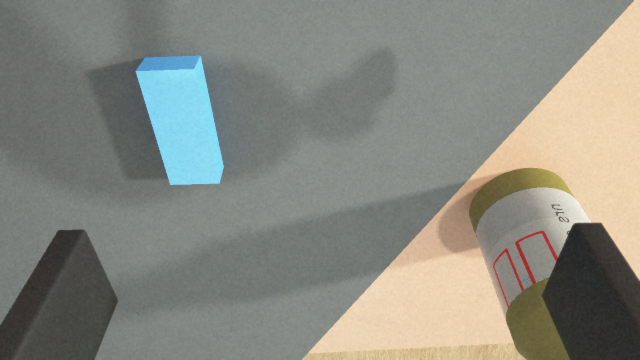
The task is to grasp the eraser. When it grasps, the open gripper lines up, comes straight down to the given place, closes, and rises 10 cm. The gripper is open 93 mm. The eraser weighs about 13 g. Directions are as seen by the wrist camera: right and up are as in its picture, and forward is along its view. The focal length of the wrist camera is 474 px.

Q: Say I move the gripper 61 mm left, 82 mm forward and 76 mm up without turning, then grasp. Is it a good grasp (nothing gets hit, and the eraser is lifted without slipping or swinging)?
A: No.

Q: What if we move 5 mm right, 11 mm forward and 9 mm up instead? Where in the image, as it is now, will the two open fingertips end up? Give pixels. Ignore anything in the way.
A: (146, 218) and (551, 213)
